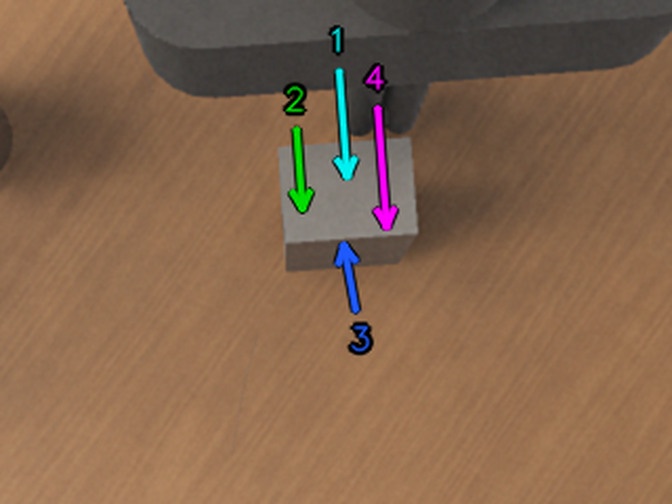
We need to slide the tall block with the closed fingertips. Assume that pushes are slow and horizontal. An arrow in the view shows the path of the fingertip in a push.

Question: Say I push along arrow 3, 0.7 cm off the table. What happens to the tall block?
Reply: It slides along with almost no turn.
